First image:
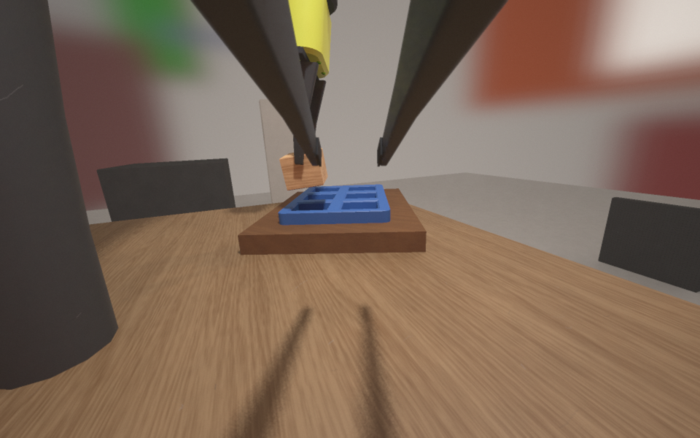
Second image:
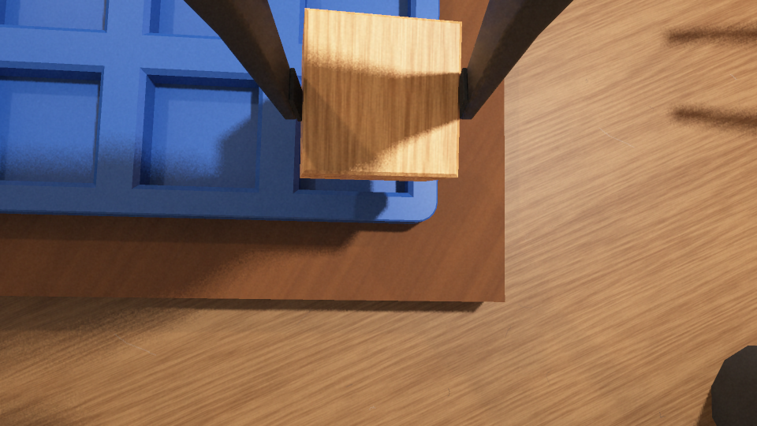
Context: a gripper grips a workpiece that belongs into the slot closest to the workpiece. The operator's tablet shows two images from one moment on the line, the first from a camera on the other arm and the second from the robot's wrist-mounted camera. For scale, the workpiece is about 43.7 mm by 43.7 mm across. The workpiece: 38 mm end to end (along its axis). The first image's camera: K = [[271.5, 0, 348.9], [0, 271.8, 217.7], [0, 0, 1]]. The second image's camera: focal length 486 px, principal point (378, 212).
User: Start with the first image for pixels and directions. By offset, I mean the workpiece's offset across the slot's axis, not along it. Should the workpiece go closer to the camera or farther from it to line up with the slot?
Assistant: Farther
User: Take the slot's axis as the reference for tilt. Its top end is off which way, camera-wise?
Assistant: Toward the camera.
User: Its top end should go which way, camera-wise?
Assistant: Away from the camera.
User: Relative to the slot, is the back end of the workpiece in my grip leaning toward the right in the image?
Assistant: No
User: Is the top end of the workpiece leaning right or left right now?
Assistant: Left
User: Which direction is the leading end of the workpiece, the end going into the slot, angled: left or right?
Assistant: right
